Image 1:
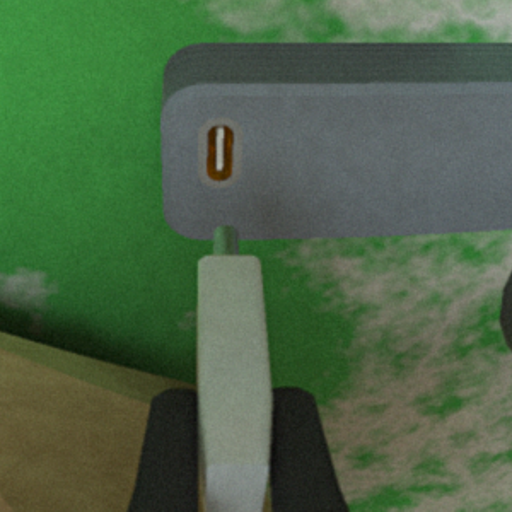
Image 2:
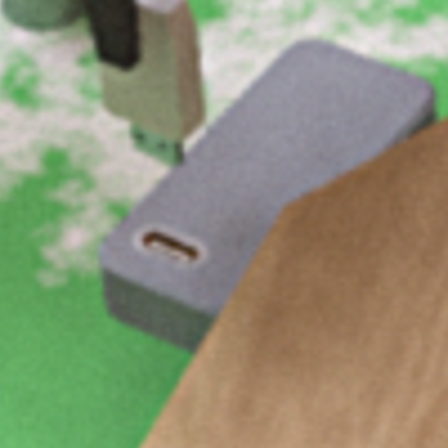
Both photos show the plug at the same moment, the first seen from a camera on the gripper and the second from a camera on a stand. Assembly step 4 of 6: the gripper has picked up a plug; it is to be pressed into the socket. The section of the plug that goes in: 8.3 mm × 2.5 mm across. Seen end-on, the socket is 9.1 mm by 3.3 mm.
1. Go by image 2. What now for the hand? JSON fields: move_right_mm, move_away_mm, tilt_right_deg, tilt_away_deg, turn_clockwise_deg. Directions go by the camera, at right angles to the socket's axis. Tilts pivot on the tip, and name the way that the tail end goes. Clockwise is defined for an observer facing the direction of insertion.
{"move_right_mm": 0.3, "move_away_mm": -0.3, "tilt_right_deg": 0, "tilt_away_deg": 0, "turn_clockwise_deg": 0}

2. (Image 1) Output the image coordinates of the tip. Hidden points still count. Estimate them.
(225, 250)

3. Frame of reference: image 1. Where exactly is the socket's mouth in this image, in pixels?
(220, 153)

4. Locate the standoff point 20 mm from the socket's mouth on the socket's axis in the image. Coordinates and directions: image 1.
(225, 270)

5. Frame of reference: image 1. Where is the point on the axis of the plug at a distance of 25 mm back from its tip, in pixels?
(233, 452)

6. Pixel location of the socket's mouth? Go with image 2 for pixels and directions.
(170, 246)

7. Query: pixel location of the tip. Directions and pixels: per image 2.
(158, 154)

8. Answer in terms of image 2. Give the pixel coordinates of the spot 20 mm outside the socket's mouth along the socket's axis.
(159, 141)

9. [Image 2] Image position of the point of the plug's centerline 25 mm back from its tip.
(144, 15)

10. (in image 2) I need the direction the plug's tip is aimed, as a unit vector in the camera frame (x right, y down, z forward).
[0.04, 0.71, 0.70]

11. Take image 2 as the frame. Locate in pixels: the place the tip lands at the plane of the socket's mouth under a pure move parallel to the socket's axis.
(168, 245)

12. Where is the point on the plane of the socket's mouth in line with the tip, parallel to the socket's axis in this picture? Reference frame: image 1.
(220, 151)

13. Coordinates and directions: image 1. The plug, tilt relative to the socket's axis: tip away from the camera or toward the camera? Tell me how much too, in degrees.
0°

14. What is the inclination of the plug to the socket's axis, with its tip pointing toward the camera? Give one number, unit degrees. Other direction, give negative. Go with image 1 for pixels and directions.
0
